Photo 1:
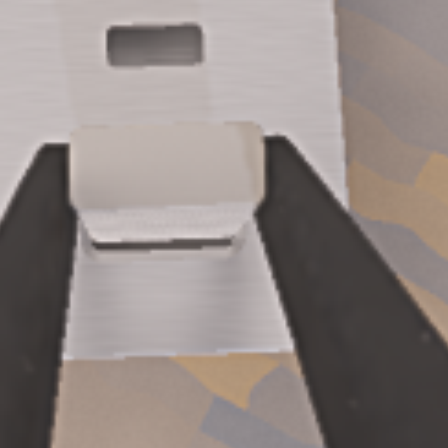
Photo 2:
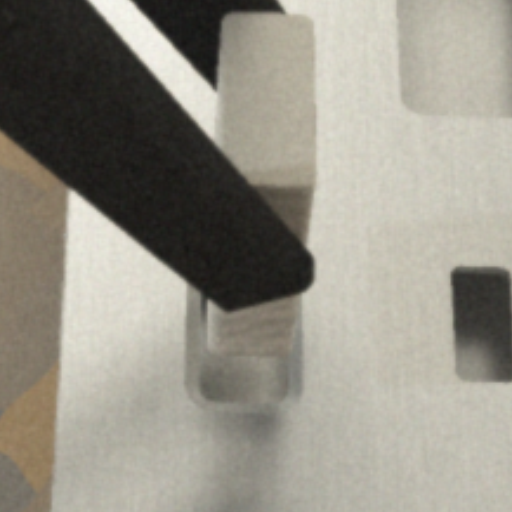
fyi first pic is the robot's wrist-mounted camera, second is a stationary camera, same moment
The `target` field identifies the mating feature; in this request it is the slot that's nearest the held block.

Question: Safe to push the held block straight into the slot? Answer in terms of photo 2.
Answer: Yes. It's lined up and straight, so guide it straight in.
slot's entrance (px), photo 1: (162, 217)
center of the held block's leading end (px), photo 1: (163, 207)
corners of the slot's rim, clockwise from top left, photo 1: (89, 187), (232, 182), (235, 247), (91, 252)
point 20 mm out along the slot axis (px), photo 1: (164, 200)
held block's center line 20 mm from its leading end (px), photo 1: (164, 189)
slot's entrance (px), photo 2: (244, 315)
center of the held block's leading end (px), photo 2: (250, 274)
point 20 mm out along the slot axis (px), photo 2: (253, 237)
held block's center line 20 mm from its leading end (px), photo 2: (258, 191)
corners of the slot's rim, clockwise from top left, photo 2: (201, 233), (287, 236), (288, 401), (199, 398)
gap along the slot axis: 10.8 mm
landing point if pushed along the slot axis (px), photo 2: (245, 315)
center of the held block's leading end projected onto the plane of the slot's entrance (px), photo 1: (162, 216)
